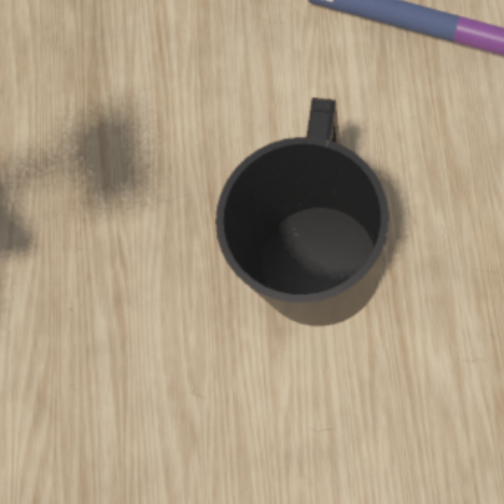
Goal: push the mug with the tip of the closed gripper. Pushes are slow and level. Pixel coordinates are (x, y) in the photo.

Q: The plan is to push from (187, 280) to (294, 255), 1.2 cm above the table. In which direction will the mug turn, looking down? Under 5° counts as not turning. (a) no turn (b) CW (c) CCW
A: a
